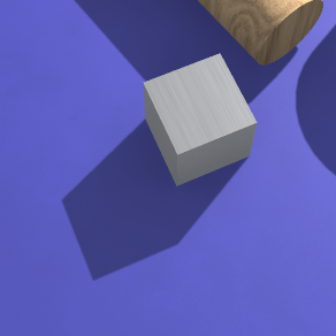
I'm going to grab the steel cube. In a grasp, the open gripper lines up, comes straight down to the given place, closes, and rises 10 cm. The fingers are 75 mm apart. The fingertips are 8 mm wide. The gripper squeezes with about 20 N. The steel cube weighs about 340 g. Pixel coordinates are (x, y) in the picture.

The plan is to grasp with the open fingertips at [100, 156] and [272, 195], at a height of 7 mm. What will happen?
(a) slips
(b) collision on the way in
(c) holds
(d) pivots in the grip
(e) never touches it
a
